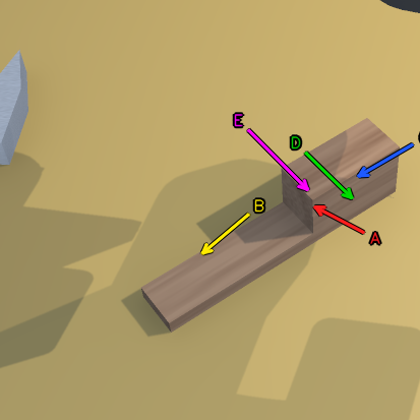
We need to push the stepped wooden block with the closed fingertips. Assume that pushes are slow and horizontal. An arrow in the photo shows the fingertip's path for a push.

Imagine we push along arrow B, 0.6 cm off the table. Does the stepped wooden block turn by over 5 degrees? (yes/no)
no
